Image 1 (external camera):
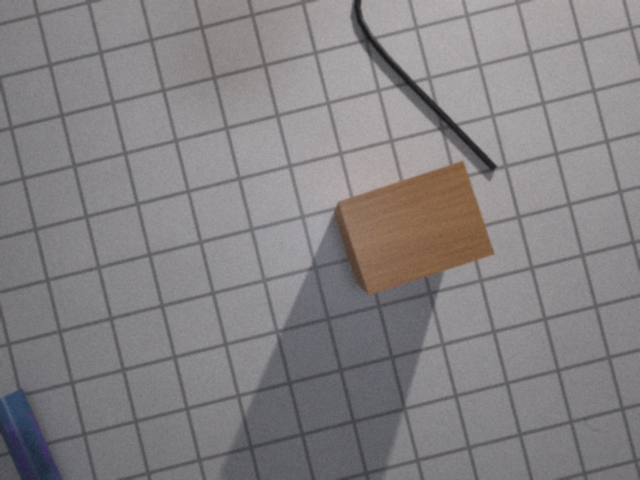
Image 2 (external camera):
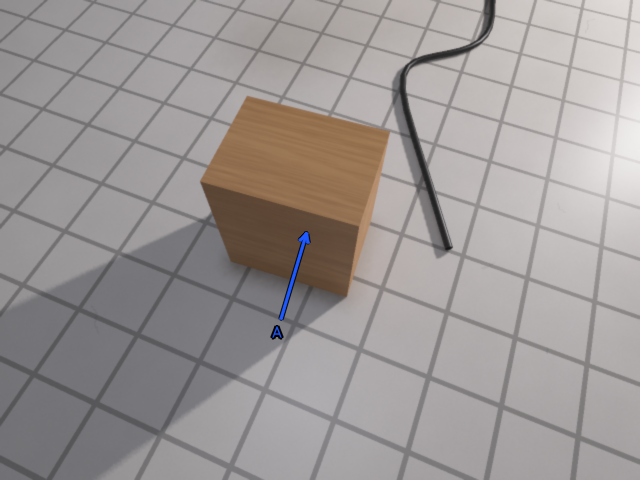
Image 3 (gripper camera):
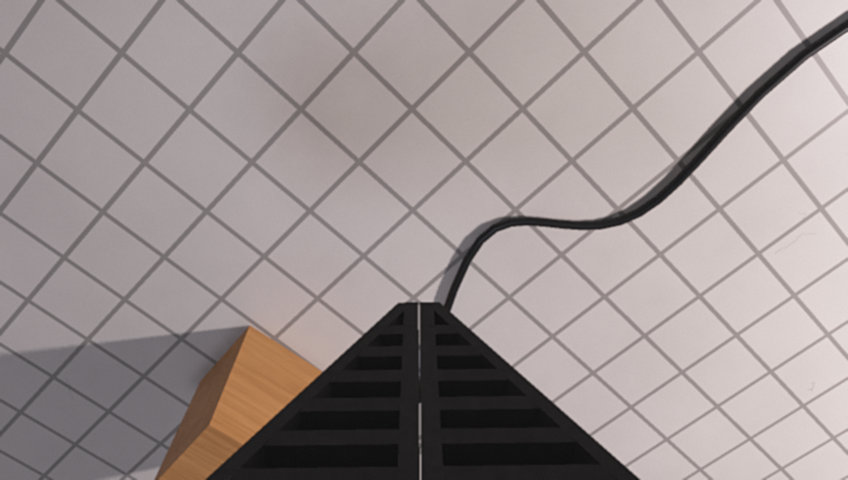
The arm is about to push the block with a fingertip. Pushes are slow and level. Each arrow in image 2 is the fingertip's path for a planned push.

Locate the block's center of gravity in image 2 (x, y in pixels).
(300, 204)

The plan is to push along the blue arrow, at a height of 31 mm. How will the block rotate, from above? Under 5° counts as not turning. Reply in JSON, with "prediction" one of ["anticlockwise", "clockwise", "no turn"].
{"prediction": "anticlockwise"}
